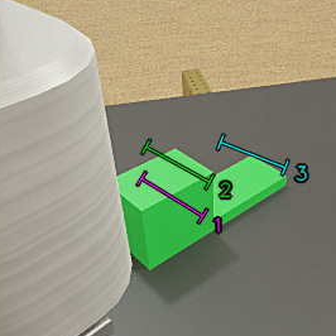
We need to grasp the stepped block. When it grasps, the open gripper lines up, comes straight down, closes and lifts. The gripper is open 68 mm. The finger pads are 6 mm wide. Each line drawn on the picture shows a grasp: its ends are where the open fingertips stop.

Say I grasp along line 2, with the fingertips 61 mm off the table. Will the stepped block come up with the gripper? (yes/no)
no
